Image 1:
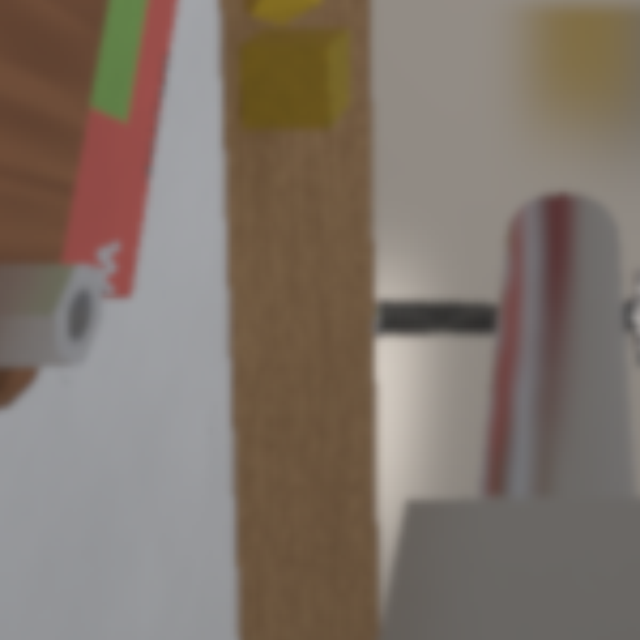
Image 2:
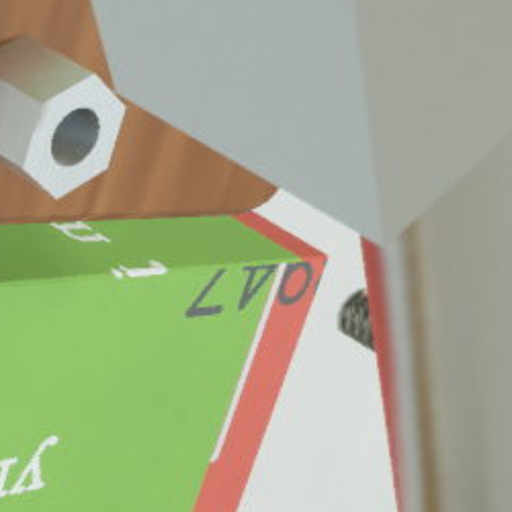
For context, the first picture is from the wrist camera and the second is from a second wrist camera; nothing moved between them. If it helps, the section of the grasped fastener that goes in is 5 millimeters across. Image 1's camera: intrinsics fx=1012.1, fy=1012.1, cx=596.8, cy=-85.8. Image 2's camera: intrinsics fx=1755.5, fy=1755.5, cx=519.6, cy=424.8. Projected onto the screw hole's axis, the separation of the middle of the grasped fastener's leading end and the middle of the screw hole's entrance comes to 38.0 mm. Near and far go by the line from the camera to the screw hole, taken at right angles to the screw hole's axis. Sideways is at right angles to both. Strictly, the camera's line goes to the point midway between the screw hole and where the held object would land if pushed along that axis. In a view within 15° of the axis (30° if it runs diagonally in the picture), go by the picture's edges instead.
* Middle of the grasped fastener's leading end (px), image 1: (377, 318)
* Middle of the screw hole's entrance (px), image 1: (80, 315)
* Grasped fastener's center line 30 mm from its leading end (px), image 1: (609, 317)
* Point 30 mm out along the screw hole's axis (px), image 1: (315, 314)
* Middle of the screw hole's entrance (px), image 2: (75, 137)
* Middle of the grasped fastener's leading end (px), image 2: (352, 309)
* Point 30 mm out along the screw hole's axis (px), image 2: (293, 268)
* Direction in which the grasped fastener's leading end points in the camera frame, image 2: [-0.79, -0.48, 0.38]
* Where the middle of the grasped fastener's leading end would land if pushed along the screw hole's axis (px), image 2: (71, 139)
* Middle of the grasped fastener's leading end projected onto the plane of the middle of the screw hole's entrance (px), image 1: (80, 319)
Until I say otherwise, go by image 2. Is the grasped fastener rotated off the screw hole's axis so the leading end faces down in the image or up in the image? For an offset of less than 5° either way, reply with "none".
none
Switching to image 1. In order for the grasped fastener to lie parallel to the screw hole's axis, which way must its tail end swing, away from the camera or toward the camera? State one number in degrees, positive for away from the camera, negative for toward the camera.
0
